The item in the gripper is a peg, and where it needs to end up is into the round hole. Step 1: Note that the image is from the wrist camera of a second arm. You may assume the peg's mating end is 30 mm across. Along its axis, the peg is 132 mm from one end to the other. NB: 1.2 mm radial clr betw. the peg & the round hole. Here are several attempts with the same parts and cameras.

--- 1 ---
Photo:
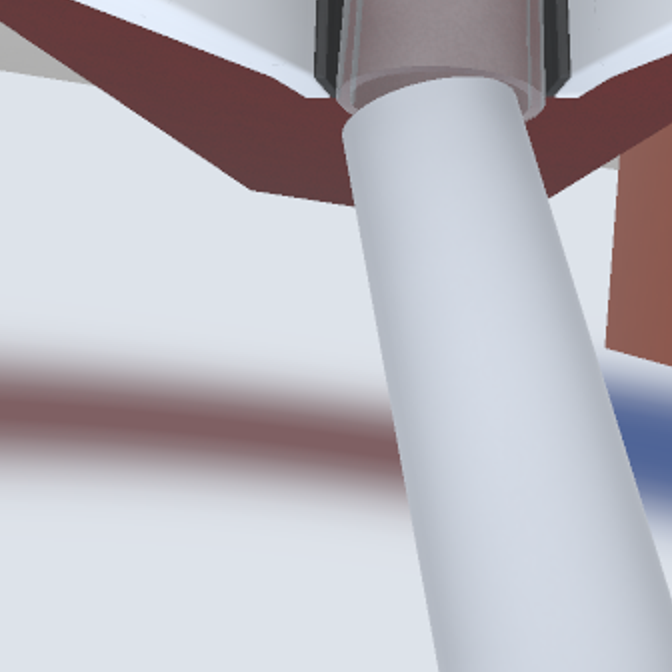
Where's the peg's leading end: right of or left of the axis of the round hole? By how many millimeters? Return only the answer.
1.6 mm left

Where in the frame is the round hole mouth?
(440, 103)

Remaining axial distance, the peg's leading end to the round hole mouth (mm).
5.1 mm

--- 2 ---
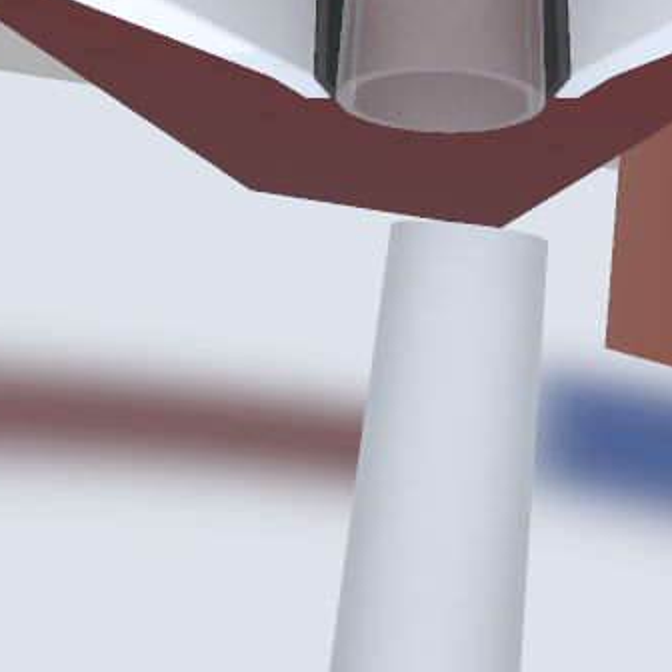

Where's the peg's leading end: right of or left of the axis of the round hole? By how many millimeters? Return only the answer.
5.9 mm right

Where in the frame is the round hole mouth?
(440, 103)

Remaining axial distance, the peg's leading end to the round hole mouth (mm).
20.7 mm

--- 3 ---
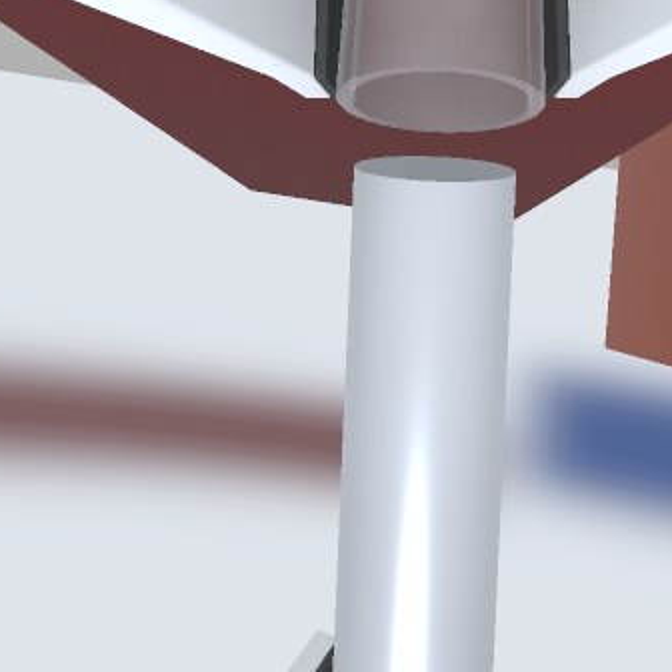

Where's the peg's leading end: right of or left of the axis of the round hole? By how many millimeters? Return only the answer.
0.5 mm left

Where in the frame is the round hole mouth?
(440, 103)

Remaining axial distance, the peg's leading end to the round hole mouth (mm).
9.7 mm

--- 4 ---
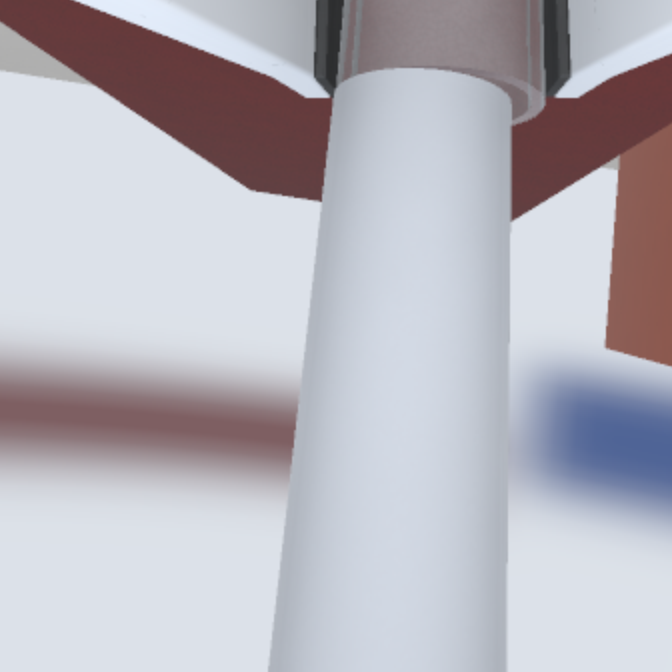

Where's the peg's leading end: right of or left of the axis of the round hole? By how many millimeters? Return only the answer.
3.1 mm left

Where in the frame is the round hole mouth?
(440, 103)

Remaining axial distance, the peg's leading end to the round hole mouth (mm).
2.2 mm

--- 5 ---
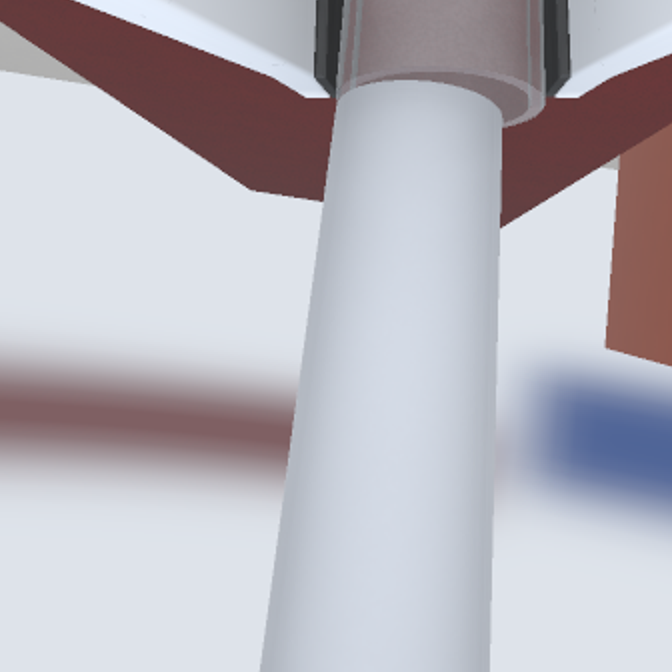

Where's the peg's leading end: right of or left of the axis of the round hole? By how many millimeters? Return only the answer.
3.7 mm left

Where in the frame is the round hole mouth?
(440, 103)

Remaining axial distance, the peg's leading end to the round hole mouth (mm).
1.9 mm

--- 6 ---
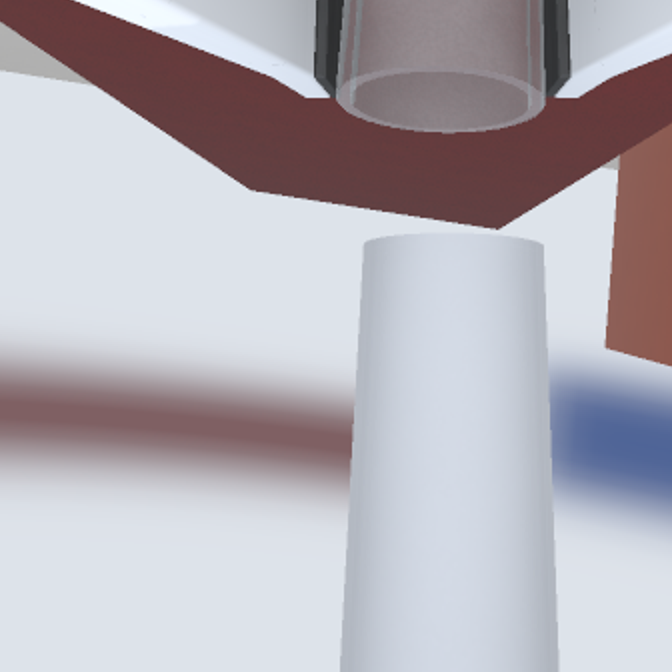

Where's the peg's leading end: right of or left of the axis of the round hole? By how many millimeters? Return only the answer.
3.0 mm right

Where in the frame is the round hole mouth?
(440, 103)

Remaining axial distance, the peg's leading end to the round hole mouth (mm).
25.1 mm

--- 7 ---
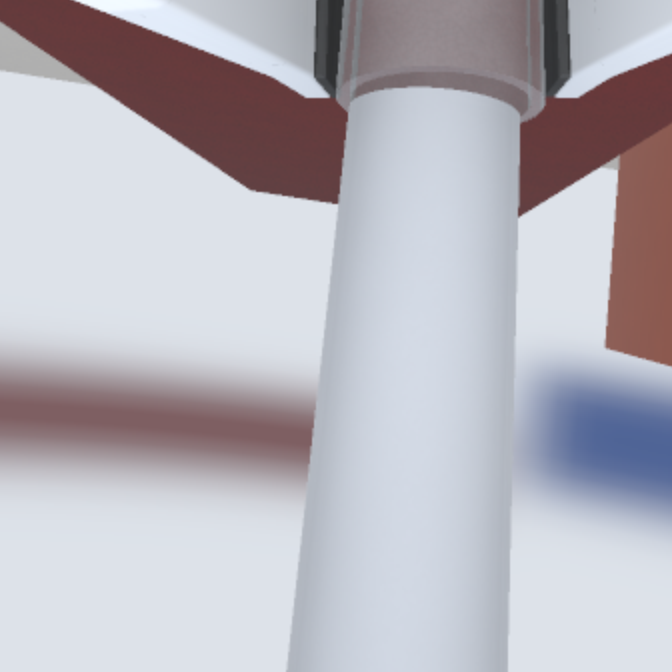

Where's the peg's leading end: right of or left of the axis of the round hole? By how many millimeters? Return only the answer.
0.9 mm left

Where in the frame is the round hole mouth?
(440, 103)

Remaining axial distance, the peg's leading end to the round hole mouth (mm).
2.8 mm

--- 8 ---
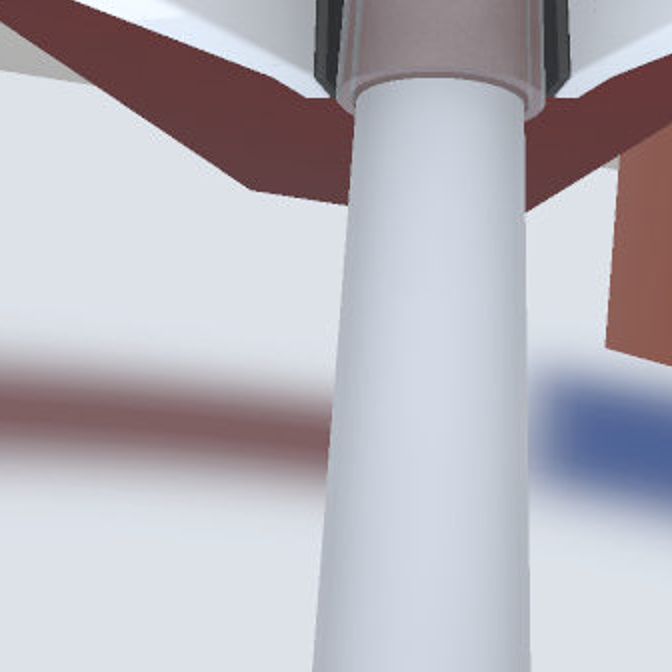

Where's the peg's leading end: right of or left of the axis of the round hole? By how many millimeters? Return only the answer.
0.0 mm

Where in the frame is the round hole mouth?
(440, 103)

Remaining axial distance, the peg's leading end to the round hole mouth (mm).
0.6 mm
